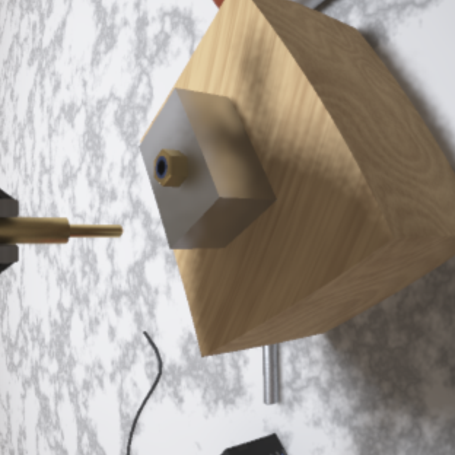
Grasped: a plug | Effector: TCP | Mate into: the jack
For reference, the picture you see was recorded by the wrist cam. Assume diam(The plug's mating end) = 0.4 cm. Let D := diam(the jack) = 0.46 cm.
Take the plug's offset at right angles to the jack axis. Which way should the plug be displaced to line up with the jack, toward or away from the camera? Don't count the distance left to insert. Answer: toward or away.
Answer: toward
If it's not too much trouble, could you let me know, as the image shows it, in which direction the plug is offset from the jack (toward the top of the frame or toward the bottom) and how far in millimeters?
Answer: Toward the bottom of the frame, 19.2 mm
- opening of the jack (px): [161, 167]
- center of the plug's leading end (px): [121, 230]
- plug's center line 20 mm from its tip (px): [59, 230]
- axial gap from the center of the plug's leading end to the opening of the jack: 5.5 mm
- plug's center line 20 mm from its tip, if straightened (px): [59, 230]
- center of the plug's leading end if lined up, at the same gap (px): [144, 166]
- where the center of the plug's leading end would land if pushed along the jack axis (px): [136, 231]
